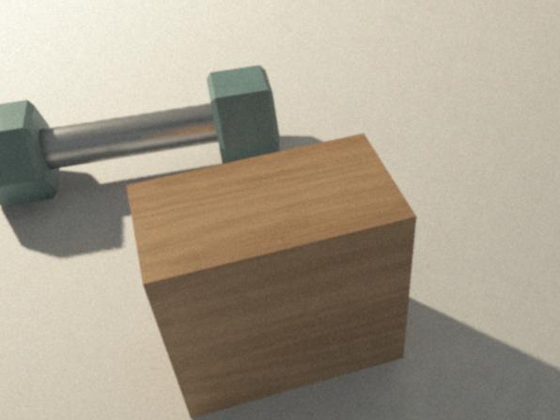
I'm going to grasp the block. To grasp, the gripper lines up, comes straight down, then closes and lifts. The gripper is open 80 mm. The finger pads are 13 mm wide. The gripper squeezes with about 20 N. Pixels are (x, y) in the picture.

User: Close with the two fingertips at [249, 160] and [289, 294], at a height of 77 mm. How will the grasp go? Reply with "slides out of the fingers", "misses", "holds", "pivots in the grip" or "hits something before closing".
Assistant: holds
